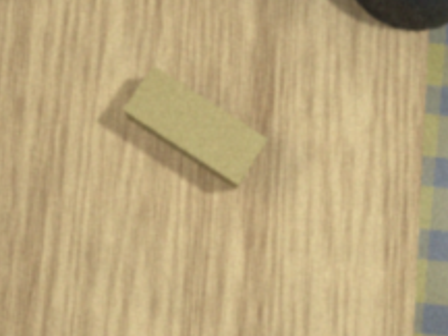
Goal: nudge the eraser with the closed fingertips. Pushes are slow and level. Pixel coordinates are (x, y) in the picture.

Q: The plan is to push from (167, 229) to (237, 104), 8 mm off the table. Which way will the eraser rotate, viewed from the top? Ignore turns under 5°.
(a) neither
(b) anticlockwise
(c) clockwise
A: b
